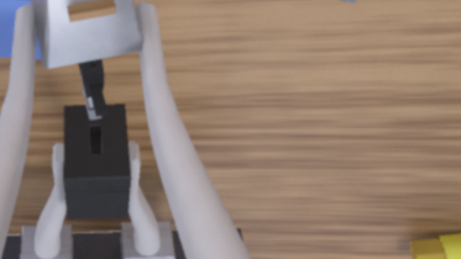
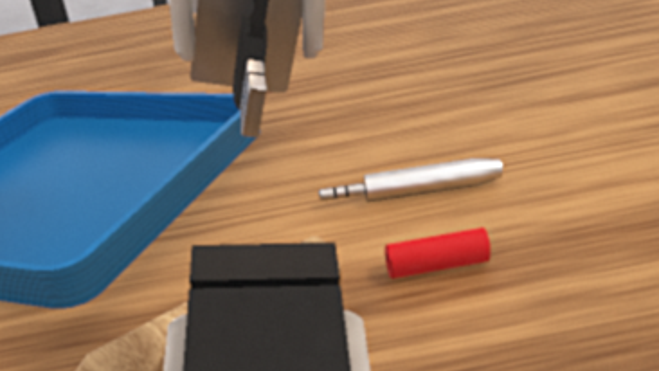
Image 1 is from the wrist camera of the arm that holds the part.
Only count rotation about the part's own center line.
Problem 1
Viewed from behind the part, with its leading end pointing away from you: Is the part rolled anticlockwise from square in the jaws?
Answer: Yes

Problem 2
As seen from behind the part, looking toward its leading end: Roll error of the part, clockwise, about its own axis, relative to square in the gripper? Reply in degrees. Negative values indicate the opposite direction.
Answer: -10
